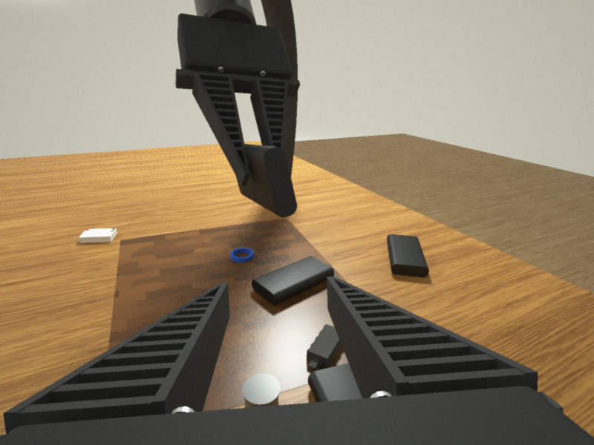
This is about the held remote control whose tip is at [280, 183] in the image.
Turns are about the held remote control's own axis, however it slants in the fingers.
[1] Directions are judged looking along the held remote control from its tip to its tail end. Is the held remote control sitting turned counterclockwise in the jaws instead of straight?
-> Yes
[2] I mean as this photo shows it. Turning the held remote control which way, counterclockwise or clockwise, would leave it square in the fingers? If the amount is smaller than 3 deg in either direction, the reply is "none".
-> Clockwise
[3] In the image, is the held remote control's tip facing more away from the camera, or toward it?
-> Toward
